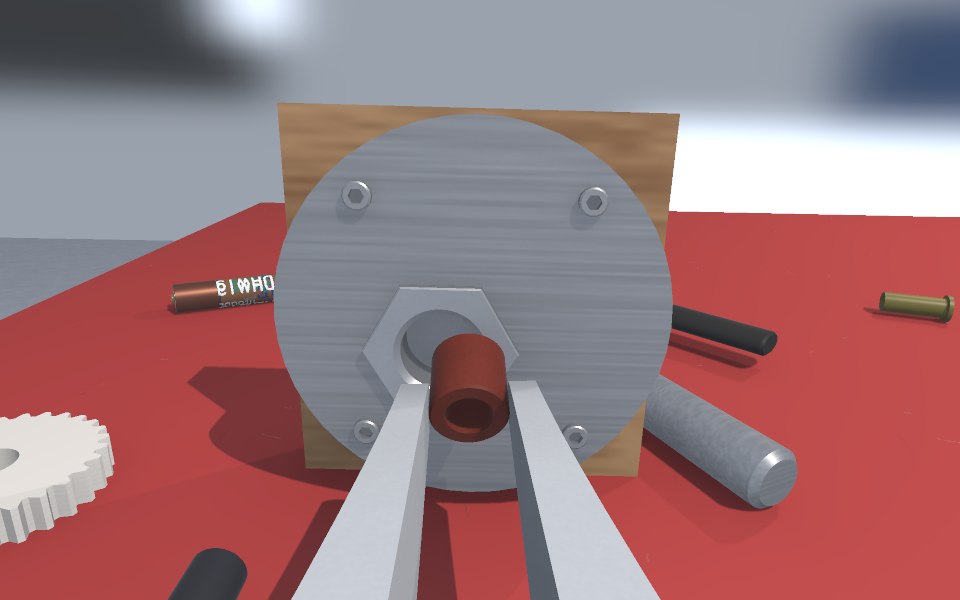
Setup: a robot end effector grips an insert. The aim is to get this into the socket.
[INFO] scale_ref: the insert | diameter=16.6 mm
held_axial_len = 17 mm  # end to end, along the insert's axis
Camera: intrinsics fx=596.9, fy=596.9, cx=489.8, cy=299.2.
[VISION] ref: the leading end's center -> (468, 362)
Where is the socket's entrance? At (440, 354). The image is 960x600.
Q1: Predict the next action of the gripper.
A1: Swing the insert's tail end 5.2° left and 16.6° towards the camera, pivoting on its leading end. Shift the insert 6.7 mm left and 1.2 mm away from the camera. Then push it straight in.

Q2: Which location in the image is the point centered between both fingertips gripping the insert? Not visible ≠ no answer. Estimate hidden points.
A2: (468, 397)

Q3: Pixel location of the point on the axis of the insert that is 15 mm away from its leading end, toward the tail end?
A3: (469, 410)

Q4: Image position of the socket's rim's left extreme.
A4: (399, 347)

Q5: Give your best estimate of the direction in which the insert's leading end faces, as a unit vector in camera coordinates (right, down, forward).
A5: [-0.04, -0.57, 0.82]

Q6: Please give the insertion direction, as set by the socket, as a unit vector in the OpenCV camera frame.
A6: [0.00, -0.30, 0.95]

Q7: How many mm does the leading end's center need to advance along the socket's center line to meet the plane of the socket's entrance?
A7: 5.1 mm

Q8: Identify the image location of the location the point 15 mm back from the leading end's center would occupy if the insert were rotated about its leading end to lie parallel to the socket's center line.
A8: (465, 392)

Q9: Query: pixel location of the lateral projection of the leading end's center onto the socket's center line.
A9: (438, 362)

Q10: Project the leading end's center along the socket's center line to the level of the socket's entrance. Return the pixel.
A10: (469, 353)
